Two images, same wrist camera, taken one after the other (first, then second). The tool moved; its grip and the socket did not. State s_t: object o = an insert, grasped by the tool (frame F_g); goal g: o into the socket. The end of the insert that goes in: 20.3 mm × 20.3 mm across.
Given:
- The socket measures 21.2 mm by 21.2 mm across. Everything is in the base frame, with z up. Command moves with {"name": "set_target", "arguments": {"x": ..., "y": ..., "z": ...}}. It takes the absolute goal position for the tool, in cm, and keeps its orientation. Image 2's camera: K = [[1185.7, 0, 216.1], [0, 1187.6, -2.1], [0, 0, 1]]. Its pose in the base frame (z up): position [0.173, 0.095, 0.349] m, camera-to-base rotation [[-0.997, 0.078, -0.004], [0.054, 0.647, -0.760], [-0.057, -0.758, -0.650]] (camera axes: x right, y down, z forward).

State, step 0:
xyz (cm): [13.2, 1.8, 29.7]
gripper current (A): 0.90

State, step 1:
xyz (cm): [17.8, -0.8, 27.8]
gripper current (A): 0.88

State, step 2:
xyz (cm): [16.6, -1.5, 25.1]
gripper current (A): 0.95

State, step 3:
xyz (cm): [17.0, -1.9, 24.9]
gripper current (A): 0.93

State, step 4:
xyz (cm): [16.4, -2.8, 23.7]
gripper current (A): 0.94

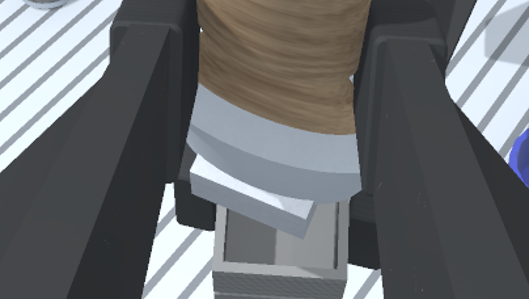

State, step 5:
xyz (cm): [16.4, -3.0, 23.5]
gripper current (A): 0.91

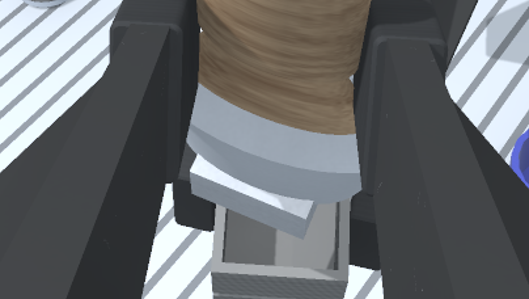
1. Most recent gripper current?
0.91 A
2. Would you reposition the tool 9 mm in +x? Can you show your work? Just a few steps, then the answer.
Now at [16.4, -3.0, 23.5]
Move by [0.9, 0.0, 0.0]
x: 16.4 + 0.9 = 17.3
y: -3.0 + 0.0 = -3.0
z: 23.5 + 0.0 = 23.5
Answer: {"name": "set_target", "arguments": {"x": 17.3, "y": -3.0, "z": 23.5}}
